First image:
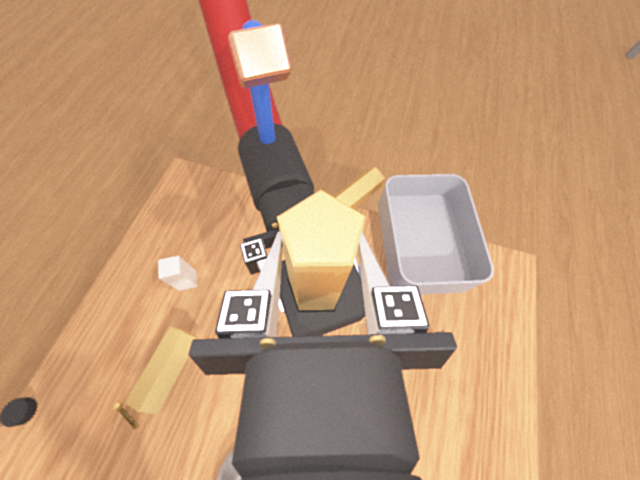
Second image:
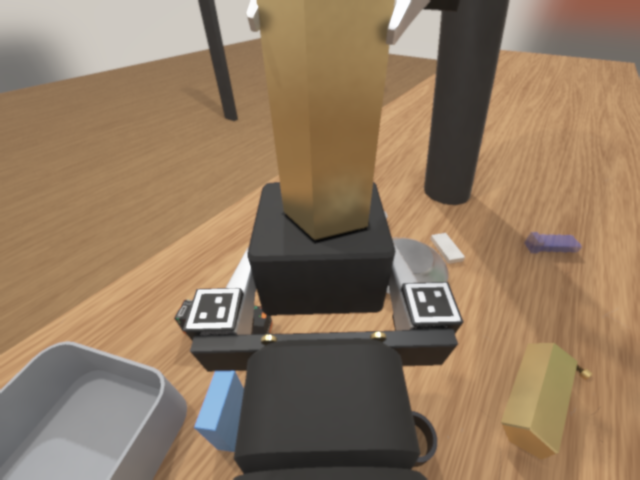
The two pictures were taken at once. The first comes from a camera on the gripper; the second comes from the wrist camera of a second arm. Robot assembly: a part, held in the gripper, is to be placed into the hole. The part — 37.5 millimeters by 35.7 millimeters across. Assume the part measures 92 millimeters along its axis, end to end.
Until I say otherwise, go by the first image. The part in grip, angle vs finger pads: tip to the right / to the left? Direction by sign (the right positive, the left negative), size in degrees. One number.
-3

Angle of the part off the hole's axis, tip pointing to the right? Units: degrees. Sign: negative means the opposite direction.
0

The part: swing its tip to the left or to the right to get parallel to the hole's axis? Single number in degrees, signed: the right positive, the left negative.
0
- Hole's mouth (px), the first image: [315, 287]
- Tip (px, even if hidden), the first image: [315, 287]
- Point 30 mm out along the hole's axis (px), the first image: [317, 274]
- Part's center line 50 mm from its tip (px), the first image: [318, 262]
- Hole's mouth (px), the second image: [328, 212]
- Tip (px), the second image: [328, 212]
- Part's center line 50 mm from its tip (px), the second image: [328, 91]
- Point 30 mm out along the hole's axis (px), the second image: [328, 149]
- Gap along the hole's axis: 0.2 mm
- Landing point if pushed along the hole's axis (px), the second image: [328, 212]
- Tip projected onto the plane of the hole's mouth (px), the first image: [315, 287]
